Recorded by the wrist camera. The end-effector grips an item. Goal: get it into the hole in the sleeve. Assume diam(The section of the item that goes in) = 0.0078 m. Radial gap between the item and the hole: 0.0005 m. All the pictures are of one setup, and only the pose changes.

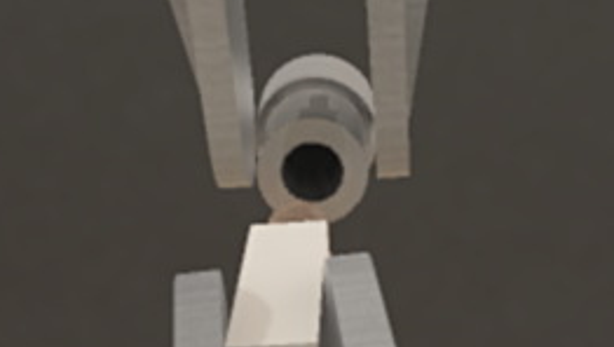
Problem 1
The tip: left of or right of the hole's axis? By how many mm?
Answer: 1.1 mm left
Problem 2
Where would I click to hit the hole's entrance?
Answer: (312, 172)
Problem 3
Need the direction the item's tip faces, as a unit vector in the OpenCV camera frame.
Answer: [0.04, -0.43, 0.90]
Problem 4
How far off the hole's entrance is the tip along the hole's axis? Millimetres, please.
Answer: 12.9 mm

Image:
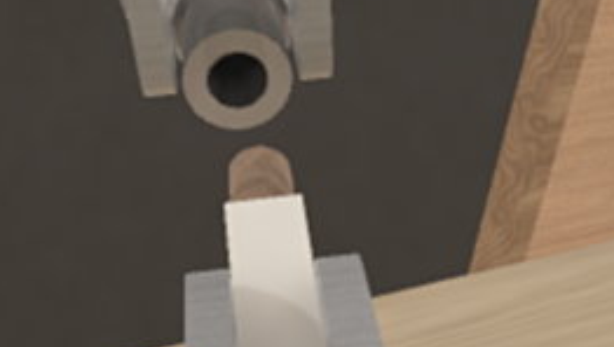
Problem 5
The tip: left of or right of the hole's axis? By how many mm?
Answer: 1.4 mm right
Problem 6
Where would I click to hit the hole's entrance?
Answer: (237, 80)
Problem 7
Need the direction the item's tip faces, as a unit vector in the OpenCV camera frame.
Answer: [-0.10, -0.65, 0.75]
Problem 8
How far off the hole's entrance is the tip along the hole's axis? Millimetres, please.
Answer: 24.6 mm
